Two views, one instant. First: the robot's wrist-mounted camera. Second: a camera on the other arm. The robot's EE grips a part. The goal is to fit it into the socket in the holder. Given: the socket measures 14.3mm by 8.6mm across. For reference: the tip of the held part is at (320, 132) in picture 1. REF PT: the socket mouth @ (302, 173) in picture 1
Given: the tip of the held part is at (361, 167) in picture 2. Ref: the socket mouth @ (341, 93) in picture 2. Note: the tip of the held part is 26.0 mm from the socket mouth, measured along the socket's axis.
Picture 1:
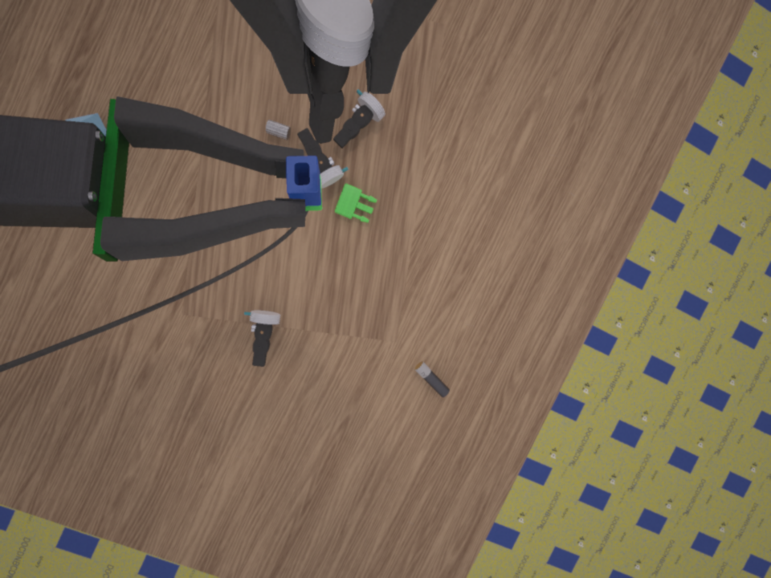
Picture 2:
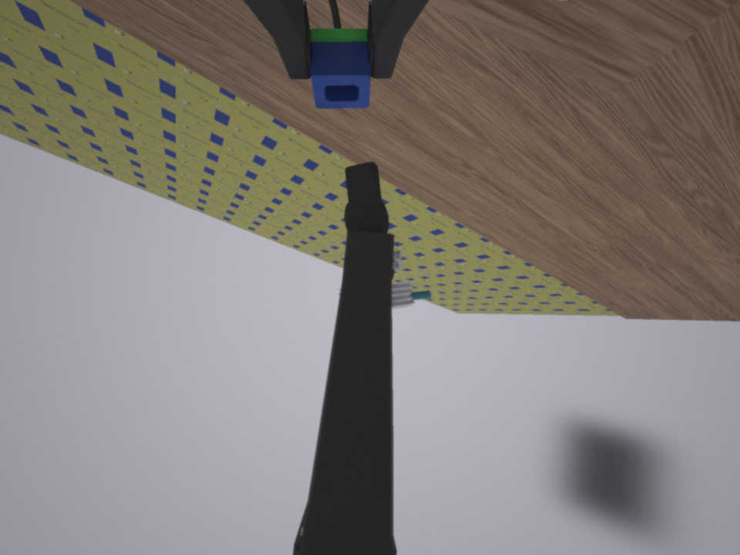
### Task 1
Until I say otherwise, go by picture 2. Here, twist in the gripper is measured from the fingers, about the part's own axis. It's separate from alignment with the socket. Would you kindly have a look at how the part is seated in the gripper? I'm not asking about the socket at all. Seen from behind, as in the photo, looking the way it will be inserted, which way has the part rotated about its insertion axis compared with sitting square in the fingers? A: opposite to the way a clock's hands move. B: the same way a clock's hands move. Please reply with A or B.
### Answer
A
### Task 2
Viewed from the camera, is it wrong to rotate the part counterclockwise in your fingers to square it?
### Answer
Yes
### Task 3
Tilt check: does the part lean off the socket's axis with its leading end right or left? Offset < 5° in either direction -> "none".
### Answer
none
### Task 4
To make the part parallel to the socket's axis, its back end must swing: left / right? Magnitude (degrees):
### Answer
left, 3.3°
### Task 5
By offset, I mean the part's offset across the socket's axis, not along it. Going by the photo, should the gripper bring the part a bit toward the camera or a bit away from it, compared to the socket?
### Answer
A bit toward the camera, 13.3 mm.
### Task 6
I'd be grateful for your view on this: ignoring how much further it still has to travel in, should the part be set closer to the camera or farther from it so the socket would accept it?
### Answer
closer
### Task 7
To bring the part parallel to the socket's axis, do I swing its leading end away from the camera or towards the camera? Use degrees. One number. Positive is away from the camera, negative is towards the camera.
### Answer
11.1
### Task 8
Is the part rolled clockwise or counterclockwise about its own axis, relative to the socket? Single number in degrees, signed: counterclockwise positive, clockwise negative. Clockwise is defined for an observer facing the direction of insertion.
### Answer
19.9
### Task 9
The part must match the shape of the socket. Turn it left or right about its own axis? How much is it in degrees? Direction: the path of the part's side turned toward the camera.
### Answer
right, 19.9°
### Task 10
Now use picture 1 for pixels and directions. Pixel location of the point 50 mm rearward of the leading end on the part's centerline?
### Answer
(332, 35)
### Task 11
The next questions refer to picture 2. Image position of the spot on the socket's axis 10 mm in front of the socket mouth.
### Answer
(342, 114)
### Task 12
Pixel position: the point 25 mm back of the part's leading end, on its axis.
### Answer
(367, 223)
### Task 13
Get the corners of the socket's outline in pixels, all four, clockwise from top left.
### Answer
(323, 85), (359, 85), (358, 101), (325, 101)
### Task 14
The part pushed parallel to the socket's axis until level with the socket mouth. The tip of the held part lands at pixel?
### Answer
(358, 115)
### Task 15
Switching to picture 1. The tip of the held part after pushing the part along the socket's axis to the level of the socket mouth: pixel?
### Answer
(324, 162)
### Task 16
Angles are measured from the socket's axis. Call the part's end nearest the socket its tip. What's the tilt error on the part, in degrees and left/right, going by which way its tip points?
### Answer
11.4° left
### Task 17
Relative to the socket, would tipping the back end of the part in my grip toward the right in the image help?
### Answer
No
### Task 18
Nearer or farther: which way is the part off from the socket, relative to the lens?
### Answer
Farther
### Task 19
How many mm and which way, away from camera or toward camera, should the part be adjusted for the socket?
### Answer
4.9 mm toward the camera.
